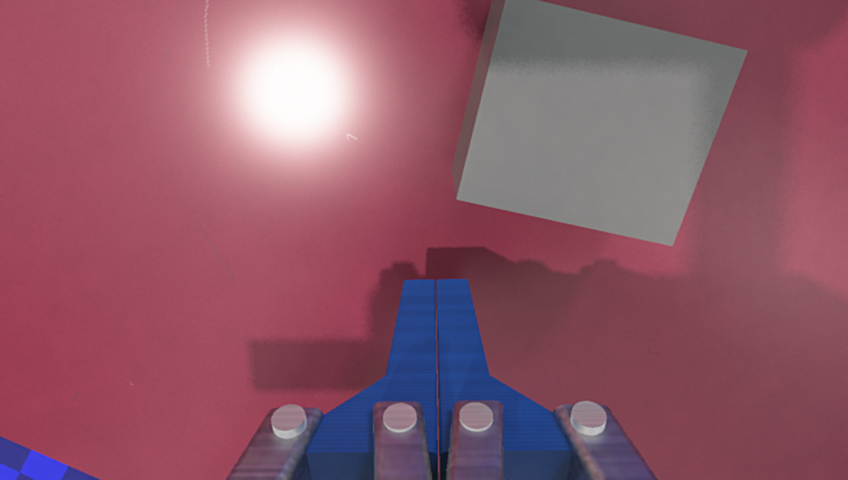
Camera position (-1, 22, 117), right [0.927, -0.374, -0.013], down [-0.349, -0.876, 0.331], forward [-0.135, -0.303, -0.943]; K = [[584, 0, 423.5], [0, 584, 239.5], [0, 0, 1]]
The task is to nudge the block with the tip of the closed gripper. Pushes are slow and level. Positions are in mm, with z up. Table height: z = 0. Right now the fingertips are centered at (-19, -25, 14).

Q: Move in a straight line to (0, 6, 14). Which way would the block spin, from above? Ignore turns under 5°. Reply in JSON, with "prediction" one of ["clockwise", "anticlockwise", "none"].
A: {"prediction": "clockwise"}

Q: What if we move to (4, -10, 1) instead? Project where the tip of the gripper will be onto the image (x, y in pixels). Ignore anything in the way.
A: (513, 182)

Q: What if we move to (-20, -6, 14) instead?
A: (392, 226)
